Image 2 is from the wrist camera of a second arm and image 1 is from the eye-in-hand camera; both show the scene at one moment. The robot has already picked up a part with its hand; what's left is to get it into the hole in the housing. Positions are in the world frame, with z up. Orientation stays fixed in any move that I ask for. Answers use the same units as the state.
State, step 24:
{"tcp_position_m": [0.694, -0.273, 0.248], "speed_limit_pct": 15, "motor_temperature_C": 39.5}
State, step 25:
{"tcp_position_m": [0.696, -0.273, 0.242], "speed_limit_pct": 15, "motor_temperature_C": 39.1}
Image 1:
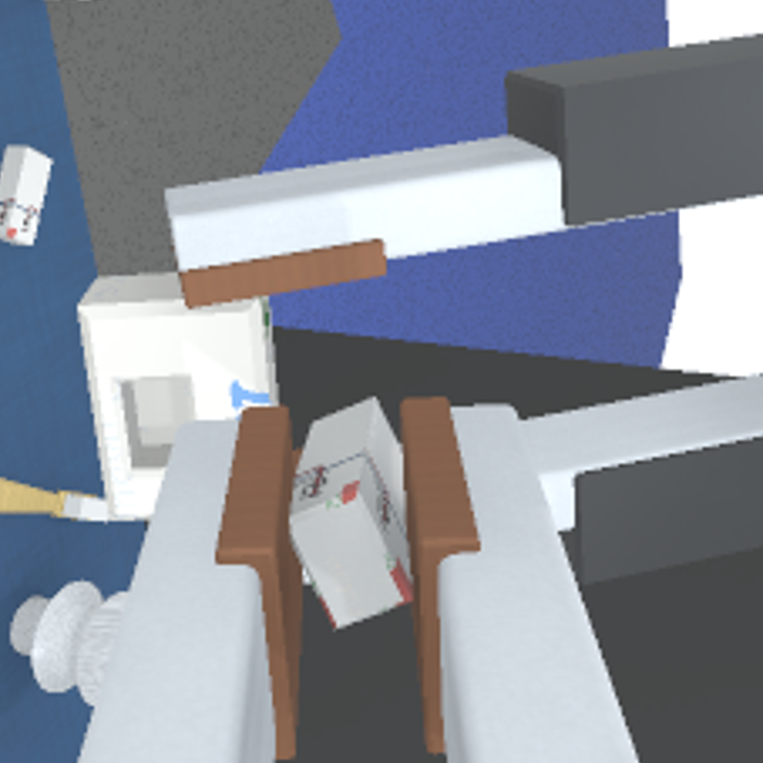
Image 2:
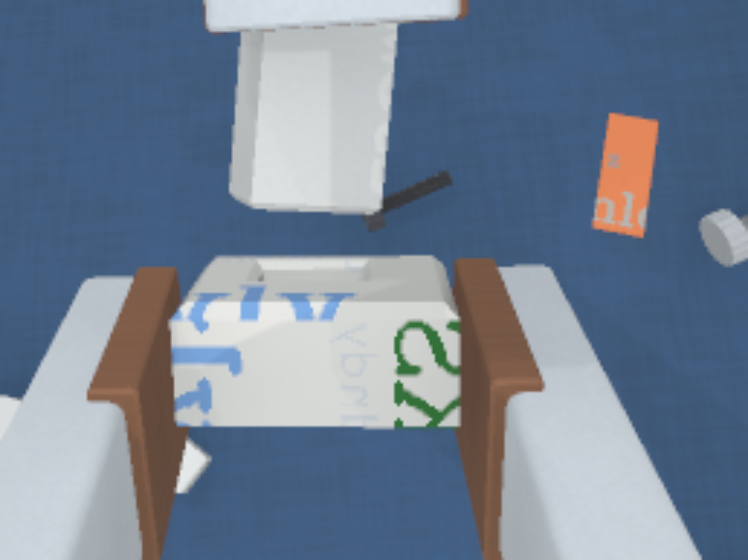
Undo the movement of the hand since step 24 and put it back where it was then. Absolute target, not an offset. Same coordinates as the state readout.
[0.694, -0.273, 0.248]
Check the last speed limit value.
15%
